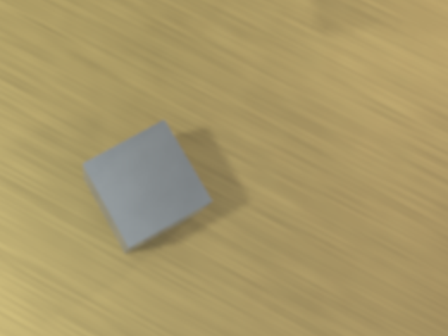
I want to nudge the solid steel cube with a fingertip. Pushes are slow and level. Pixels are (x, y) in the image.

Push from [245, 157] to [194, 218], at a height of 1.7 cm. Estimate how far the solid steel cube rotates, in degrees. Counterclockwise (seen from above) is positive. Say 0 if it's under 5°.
-35
